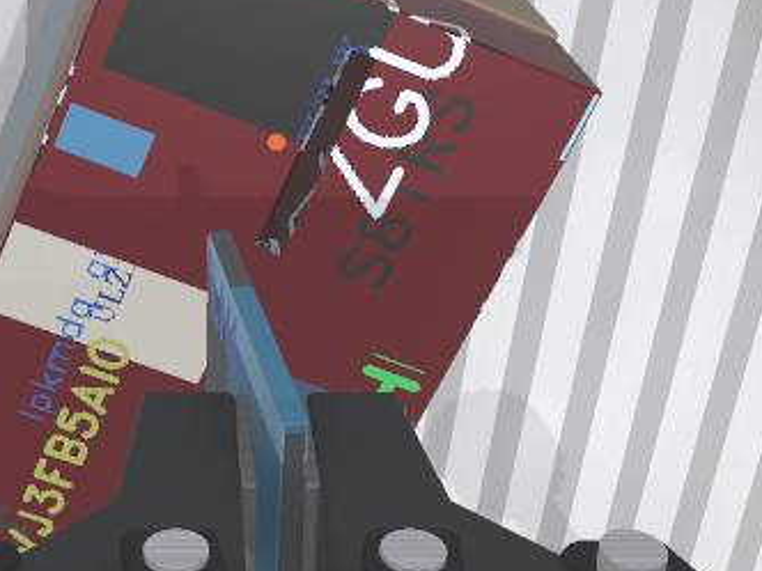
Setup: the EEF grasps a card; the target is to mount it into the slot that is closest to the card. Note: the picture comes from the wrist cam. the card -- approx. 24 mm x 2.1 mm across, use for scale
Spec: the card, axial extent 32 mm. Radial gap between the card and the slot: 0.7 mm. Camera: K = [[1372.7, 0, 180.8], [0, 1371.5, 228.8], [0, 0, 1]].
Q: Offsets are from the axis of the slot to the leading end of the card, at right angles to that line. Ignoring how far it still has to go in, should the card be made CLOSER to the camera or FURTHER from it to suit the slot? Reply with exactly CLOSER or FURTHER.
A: CLOSER
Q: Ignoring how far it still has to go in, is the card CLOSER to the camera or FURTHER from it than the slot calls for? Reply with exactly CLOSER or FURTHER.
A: FURTHER
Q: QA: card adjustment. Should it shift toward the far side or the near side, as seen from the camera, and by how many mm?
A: Near side, 10.0 mm
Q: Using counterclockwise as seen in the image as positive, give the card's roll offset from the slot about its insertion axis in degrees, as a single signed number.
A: 22
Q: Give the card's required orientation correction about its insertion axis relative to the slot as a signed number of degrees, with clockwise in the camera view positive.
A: 22°
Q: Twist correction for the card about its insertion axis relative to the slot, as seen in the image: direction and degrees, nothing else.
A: clockwise 22°
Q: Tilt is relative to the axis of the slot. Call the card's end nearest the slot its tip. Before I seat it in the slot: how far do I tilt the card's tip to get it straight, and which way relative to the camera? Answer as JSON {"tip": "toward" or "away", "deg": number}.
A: {"tip": "away", "deg": 6}
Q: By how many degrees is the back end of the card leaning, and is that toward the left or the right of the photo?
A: 9°, toward the right.
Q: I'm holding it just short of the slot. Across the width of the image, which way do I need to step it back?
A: To the right.
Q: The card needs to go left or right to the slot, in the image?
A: Right
